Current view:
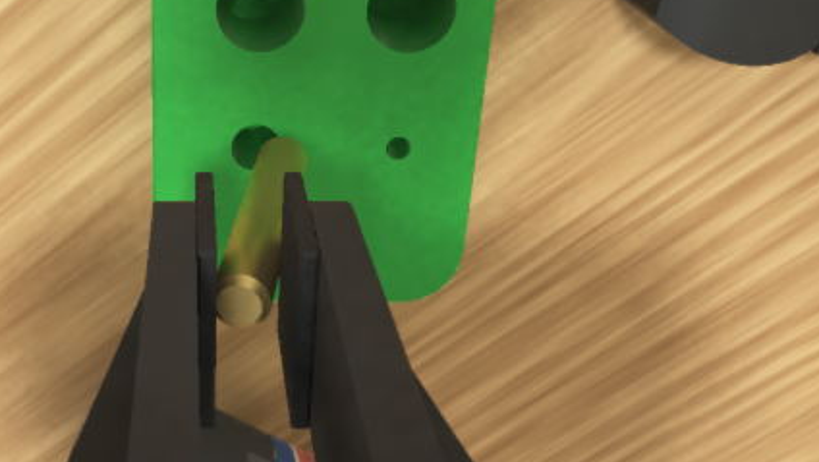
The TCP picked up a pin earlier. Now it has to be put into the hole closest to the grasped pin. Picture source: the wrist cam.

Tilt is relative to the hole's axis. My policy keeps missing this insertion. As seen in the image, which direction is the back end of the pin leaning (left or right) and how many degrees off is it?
Left, 12 degrees

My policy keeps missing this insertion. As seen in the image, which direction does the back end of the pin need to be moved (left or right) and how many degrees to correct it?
Right, 12 degrees

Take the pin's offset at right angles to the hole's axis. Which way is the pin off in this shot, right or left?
It's off to the right.

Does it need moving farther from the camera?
No.
